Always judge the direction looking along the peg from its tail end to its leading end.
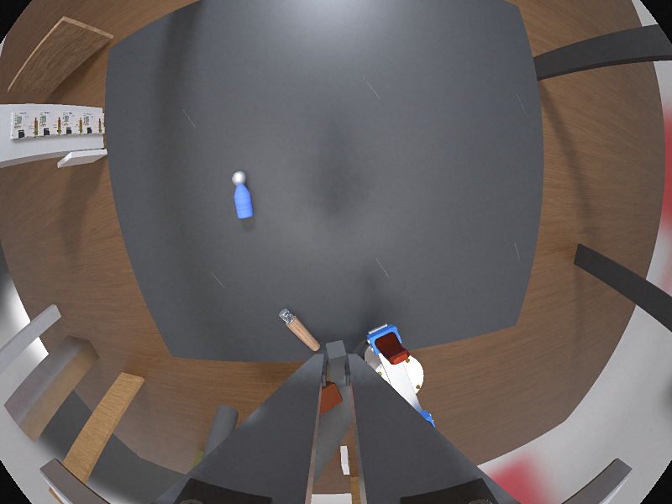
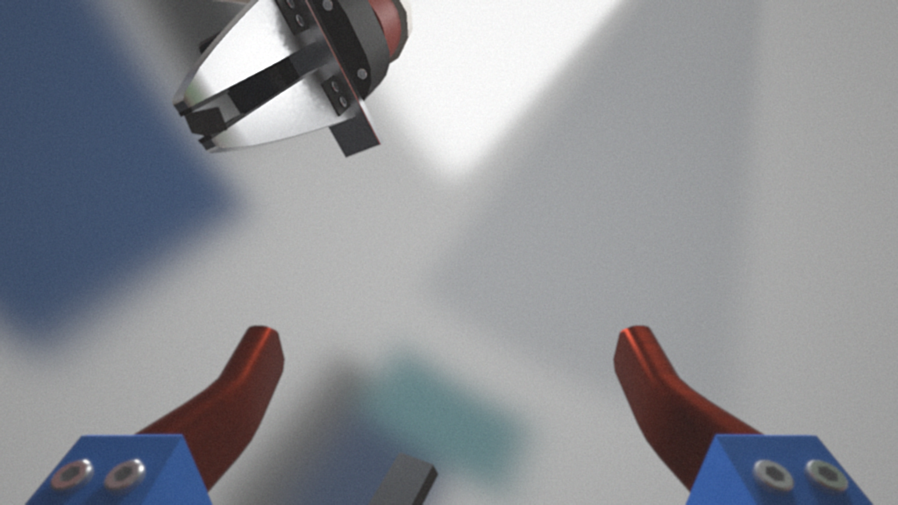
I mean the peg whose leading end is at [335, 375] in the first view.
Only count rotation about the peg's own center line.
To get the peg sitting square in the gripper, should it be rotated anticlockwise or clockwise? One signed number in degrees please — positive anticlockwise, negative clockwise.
-13.5
